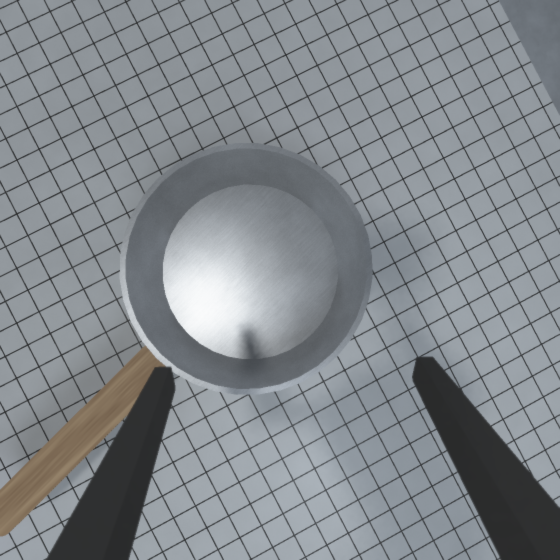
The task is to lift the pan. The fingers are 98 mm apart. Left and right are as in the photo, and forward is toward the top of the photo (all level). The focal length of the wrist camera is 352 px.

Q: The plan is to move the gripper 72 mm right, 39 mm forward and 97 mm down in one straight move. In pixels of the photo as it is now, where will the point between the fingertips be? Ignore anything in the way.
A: [387, 281]

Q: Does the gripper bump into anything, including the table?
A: No.

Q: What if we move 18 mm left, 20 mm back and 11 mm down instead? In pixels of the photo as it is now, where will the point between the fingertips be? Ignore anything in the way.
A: [251, 412]
